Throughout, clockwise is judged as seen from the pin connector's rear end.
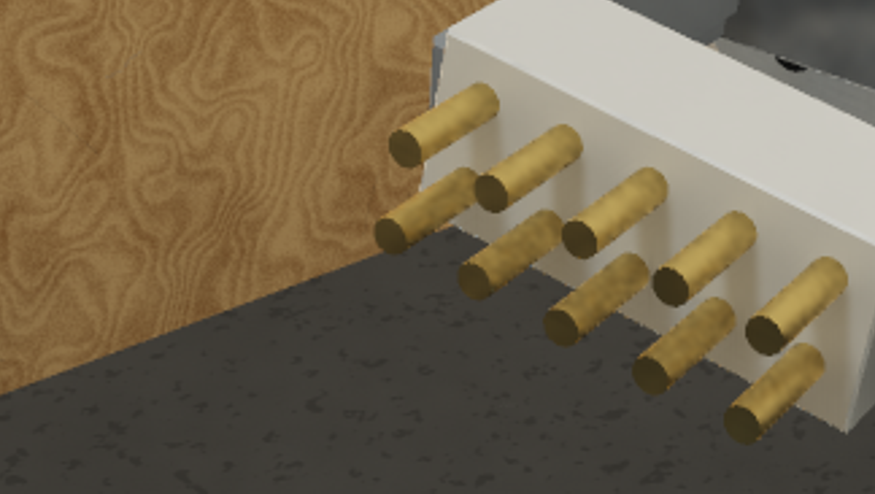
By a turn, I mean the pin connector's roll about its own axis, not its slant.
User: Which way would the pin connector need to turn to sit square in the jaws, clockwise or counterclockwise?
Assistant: clockwise
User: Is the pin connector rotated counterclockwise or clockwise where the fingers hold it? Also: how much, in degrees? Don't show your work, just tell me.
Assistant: 6° counterclockwise
